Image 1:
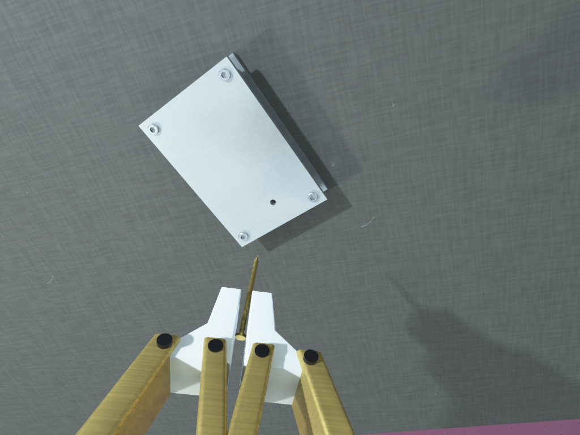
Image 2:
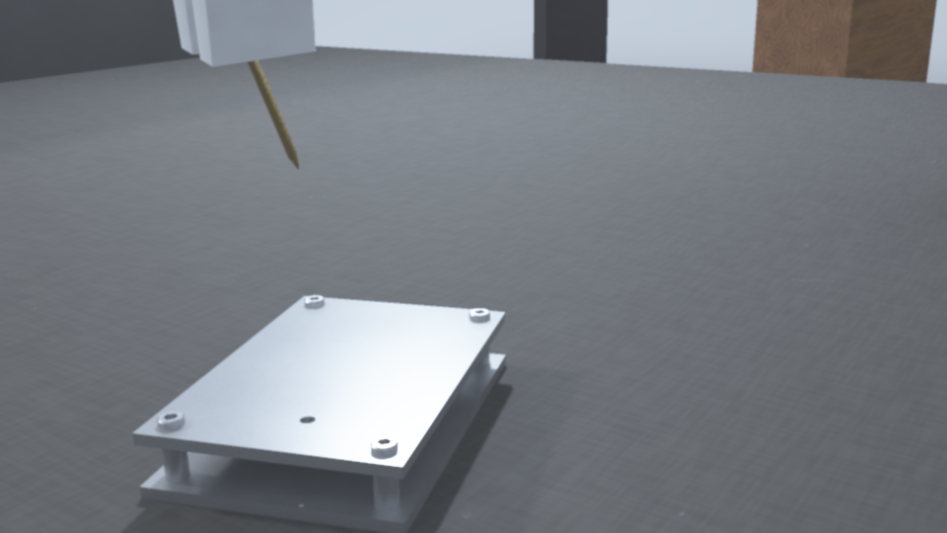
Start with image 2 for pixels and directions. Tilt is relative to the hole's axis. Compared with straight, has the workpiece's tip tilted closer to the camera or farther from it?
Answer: Farther from the camera.
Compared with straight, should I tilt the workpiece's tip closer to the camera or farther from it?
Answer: Closer to the camera.
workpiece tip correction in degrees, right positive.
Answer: -18
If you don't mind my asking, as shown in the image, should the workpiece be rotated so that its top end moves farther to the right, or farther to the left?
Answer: Its top end should move 18° farther to the right.
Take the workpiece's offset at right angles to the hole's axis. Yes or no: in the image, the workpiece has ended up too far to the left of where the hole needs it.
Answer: No
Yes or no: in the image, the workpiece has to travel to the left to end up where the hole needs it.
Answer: Yes
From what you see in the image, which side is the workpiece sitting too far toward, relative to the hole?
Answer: The right
